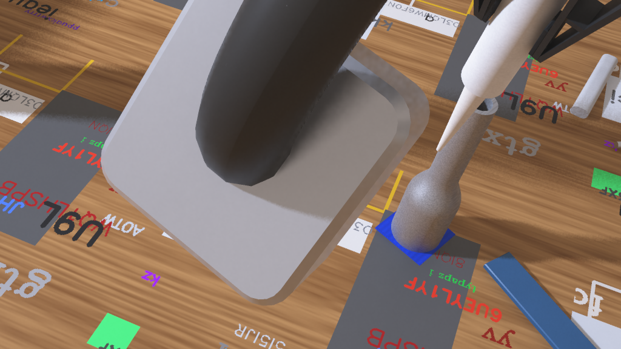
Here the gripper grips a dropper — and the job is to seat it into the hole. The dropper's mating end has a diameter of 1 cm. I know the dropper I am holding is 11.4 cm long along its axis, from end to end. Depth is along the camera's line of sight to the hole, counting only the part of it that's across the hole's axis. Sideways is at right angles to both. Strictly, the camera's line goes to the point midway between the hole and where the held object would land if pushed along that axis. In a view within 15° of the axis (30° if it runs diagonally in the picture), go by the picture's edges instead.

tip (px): (438, 149)
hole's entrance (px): (481, 101)
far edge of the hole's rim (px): (484, 94)
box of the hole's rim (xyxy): [468, 92, 493, 111]
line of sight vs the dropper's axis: 32.5 deg
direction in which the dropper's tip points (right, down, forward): [-0.12, 0.42, 0.90]
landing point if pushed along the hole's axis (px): (436, 155)
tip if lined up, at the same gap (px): (483, 96)
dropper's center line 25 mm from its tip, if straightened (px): (457, 109)
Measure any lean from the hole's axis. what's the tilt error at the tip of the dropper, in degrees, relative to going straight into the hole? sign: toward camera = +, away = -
-12.2°
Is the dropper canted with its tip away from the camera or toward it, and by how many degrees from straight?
Tip away from the camera, 12.2°
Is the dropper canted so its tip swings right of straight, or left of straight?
Left
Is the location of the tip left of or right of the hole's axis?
left
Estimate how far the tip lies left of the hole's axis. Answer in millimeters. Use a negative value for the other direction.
8
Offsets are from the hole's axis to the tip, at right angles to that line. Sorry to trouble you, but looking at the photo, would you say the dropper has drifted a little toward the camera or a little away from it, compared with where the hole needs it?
toward
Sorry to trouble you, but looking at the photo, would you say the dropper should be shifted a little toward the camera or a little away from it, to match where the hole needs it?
away
